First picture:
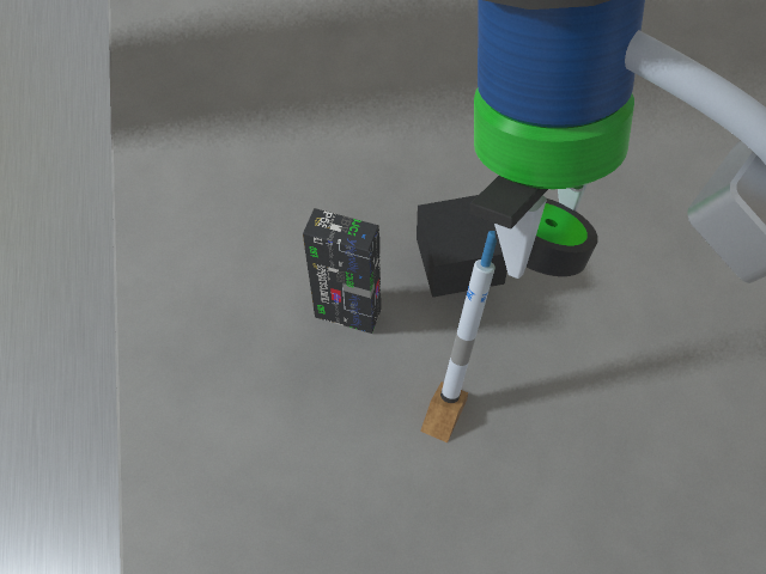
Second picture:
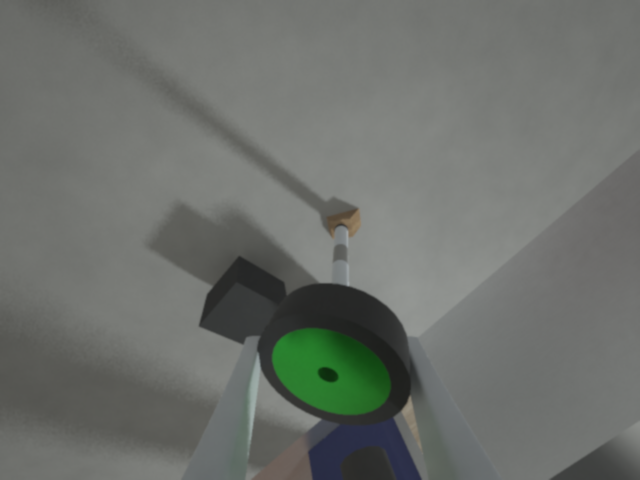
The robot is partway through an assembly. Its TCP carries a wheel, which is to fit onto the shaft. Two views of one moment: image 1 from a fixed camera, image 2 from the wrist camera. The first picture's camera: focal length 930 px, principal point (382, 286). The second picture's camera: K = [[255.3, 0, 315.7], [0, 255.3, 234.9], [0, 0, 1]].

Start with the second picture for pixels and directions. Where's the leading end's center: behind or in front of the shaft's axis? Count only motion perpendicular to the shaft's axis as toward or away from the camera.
in front
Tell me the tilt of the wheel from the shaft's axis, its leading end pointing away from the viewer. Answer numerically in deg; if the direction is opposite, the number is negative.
4
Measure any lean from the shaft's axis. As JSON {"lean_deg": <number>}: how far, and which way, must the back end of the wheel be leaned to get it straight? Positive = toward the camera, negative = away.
{"lean_deg": -4}
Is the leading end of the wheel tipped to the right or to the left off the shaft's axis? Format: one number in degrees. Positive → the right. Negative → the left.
10
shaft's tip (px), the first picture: (493, 232)
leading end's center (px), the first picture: (540, 247)
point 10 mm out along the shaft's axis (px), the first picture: (498, 215)
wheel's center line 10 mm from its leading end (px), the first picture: (548, 229)
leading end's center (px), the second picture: (337, 337)
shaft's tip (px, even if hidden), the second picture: (337, 369)
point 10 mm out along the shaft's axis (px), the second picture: (336, 396)
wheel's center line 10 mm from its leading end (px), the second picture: (330, 363)
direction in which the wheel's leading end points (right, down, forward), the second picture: [0.27, -0.42, 0.87]
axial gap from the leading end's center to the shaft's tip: 4.0 mm
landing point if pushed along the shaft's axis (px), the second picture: (337, 327)
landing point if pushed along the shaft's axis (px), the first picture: (537, 254)
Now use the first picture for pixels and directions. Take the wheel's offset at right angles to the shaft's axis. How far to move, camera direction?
6.6 mm away from the camera.
